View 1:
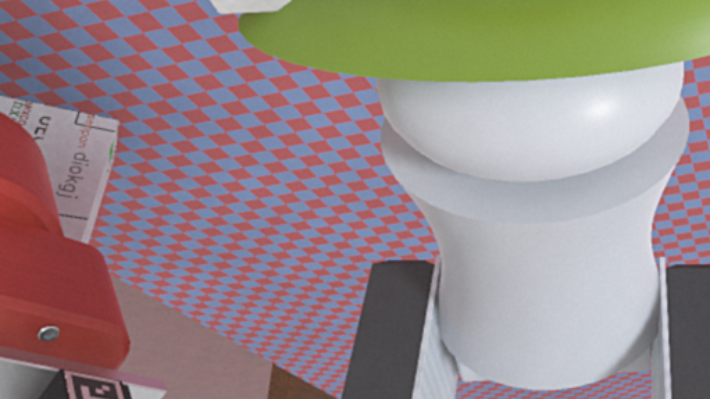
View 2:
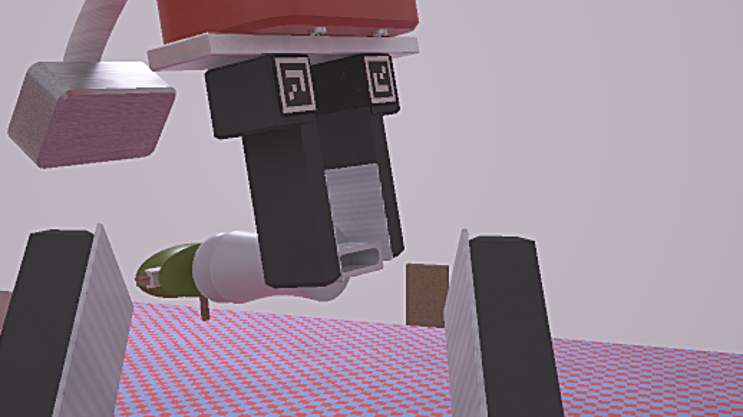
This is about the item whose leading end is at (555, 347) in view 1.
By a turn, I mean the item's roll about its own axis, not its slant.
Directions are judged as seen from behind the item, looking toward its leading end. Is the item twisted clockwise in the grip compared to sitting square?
No

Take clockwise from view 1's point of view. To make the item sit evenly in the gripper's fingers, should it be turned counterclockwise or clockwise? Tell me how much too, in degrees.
Clockwise, 5°

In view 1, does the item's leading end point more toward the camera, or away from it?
Away

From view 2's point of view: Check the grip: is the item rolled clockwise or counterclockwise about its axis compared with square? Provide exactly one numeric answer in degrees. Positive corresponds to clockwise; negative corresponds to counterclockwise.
5
